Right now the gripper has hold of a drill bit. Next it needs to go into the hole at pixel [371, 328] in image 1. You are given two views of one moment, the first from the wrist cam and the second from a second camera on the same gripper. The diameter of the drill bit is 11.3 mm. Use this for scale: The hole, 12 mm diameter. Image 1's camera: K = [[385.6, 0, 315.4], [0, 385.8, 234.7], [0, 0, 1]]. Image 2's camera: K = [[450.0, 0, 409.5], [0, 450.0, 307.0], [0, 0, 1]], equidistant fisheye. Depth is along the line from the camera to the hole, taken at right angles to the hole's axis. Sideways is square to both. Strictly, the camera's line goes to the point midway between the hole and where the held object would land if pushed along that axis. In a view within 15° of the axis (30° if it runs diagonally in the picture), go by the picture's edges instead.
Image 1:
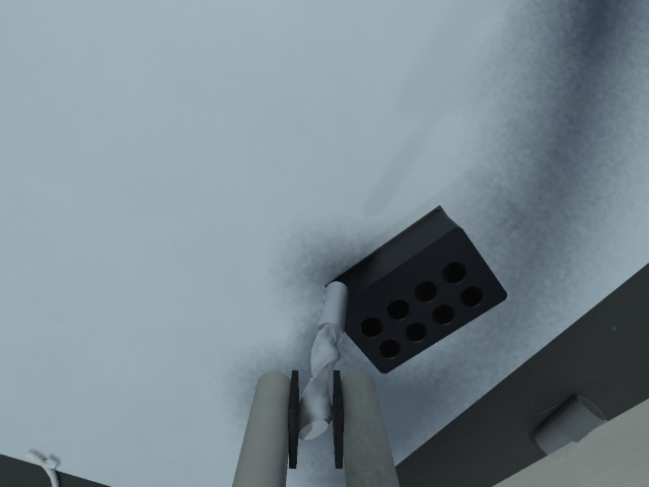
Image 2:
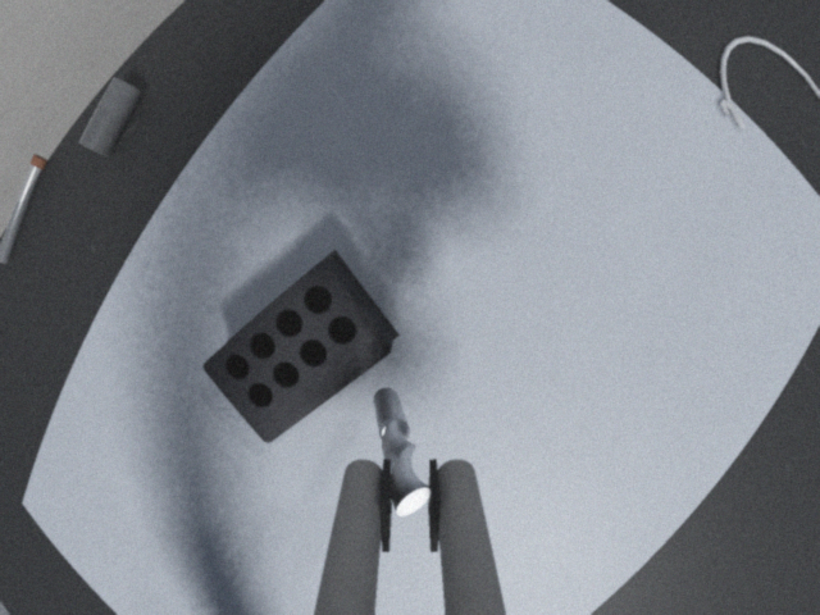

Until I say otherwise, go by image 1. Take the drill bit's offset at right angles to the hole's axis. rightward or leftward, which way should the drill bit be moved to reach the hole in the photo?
rightward
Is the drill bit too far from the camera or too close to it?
Too close to the camera, by 32 mm.
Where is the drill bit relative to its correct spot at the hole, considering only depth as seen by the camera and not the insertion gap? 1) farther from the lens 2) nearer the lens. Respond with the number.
2
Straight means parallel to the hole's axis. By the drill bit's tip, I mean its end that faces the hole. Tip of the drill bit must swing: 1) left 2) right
1
